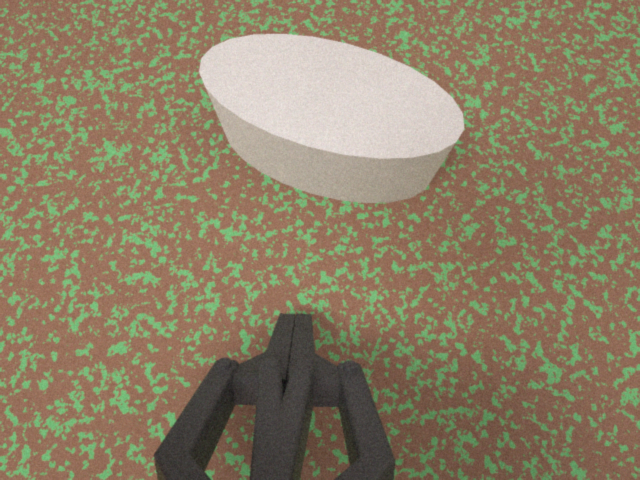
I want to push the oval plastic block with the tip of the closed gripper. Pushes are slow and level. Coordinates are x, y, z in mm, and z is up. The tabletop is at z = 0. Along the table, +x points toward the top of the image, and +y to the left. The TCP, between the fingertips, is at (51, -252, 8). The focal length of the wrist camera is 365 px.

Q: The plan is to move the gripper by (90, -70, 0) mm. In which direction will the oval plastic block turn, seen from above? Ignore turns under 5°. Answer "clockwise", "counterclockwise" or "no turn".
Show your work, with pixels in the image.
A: The push goes from (295, 324) to (439, 139).
In the image, it goes mostly up.
The center of mass is at (327, 124). Projected to the push's height, it's at (326, 140).
The push's line passes right of the center of mass.
Pushing up, right of the center of mass, turns it counterclockwise.
Answer: counterclockwise
